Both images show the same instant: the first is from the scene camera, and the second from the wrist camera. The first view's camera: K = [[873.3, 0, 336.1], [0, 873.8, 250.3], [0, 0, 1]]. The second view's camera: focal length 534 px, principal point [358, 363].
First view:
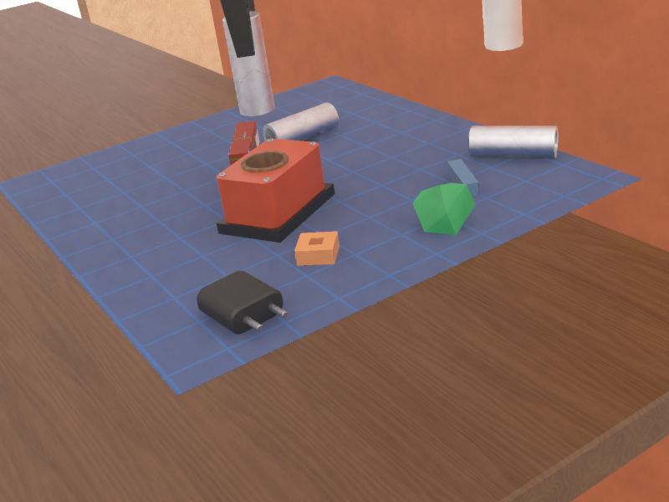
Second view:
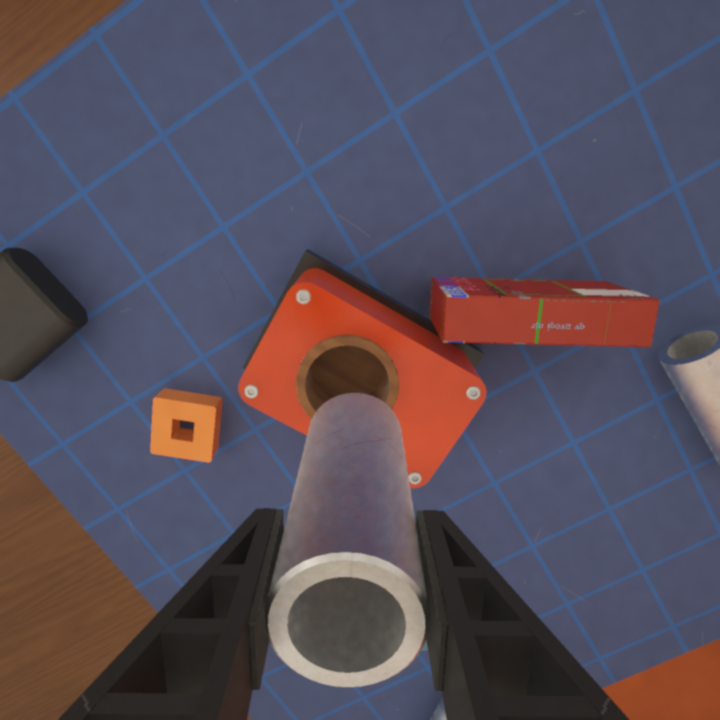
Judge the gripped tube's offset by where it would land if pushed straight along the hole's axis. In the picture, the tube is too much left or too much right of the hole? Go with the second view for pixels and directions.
Too much right
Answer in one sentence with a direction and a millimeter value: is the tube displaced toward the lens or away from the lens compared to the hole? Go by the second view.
It is displaced 0.8 mm away from the lens.
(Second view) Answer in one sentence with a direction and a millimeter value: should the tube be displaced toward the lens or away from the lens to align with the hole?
It should be displaced 0.8 mm toward the lens.
